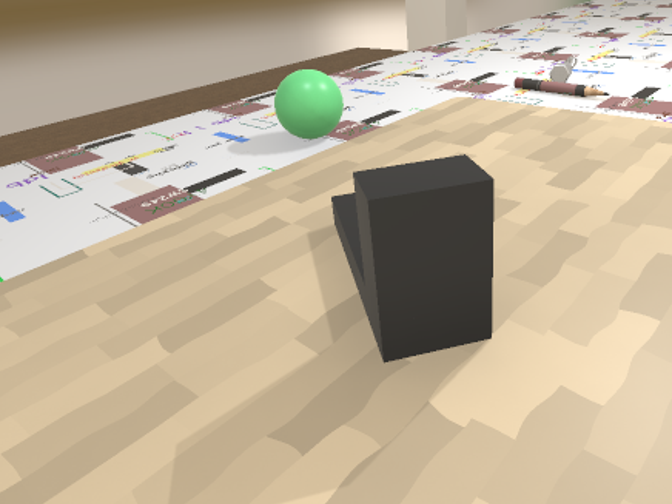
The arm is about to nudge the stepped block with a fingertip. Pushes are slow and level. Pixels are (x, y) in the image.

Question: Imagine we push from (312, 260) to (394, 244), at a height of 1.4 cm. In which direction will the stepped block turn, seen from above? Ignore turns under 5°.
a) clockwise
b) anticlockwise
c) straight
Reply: a

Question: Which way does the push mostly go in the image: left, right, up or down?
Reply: right
